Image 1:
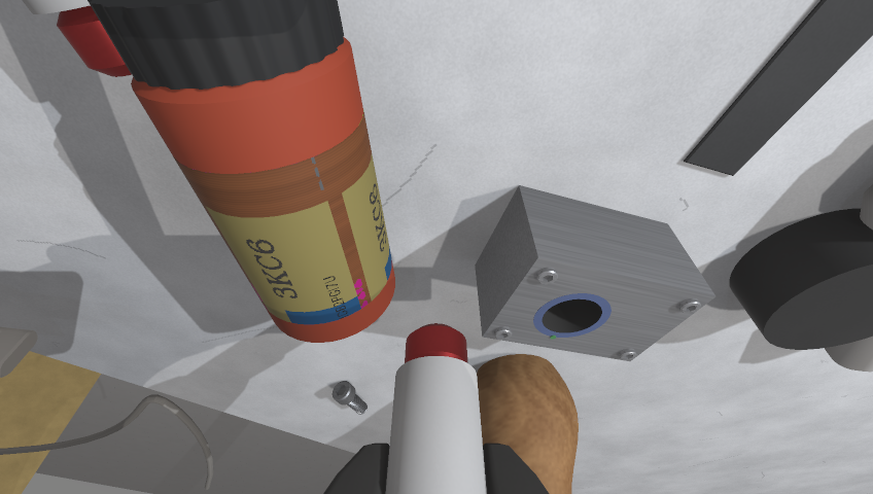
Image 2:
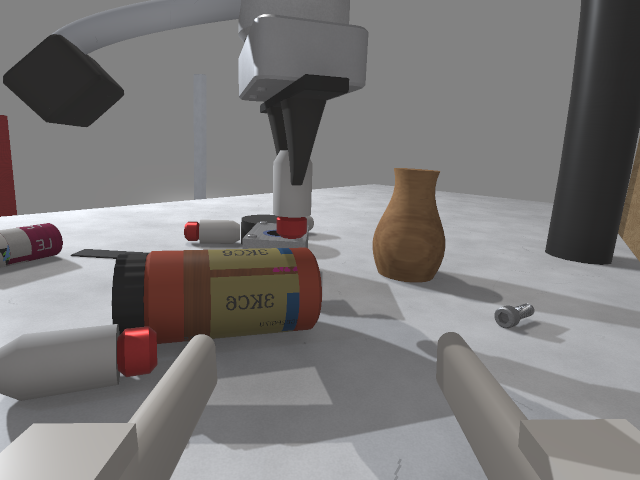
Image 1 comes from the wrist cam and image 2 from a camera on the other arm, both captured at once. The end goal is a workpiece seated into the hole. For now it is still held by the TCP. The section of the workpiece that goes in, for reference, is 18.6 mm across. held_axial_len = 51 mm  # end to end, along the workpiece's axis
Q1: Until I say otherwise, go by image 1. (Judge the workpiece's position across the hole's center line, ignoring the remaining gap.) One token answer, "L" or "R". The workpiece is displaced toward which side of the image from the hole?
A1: L
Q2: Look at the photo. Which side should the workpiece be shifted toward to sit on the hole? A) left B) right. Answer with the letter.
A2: B
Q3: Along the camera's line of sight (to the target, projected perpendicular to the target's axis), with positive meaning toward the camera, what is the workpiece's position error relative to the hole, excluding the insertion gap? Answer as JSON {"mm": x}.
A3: {"mm": 10.9}
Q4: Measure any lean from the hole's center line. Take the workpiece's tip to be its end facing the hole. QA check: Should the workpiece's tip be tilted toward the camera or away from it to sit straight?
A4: The tip should be tilted 2° toward the camera.
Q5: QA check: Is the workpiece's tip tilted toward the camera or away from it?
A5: The tip is tilted 2° away from the camera.
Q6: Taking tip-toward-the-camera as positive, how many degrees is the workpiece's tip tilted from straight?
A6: -2 degrees
